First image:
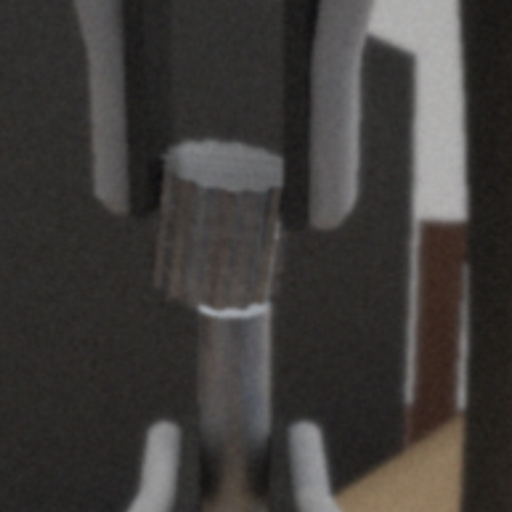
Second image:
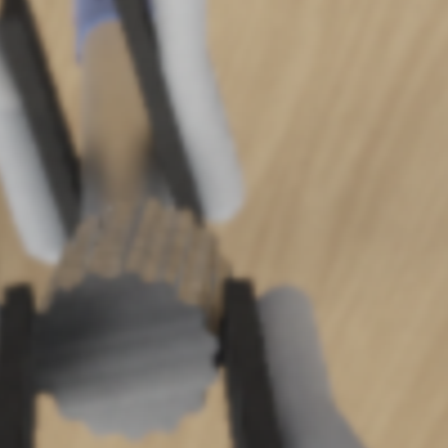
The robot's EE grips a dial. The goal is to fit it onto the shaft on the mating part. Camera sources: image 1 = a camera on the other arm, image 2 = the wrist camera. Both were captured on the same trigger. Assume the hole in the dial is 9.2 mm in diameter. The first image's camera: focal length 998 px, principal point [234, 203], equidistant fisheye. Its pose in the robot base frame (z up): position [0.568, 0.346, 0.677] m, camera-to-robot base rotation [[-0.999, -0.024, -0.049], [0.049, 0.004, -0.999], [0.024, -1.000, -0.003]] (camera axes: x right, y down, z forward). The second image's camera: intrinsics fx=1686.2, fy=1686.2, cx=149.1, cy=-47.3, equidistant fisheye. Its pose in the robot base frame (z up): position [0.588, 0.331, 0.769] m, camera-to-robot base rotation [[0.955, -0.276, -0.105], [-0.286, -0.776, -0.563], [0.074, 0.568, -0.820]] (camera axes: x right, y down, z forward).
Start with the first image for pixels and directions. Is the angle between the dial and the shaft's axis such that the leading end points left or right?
Left

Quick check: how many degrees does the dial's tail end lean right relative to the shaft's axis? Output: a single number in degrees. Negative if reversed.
7

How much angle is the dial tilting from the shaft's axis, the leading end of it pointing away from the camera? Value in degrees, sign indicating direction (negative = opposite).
10

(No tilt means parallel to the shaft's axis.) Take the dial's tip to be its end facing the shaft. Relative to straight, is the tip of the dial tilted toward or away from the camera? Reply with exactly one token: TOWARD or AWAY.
AWAY

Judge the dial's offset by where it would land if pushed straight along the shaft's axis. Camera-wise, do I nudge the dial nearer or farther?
farther

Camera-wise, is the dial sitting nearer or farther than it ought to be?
nearer

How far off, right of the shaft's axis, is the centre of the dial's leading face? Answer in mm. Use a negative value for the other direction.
-2.5
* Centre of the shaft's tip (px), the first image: [234, 305]
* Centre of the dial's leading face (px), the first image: [213, 278]
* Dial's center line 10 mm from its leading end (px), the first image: [223, 201]
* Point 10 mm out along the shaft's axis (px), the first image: [234, 227]
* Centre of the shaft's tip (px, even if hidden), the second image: [133, 304]
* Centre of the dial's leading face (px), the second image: [145, 280]
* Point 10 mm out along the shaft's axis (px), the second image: [137, 369]
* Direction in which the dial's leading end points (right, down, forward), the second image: [0.12, -0.24, 0.96]
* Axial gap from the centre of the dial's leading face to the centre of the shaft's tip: 5.2 mm
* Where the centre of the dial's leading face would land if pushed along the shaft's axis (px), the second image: [143, 248]
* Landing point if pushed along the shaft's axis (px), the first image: [213, 320]

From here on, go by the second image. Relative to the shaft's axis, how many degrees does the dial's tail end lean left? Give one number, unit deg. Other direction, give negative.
9

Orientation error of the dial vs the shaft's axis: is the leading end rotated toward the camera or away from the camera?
Away
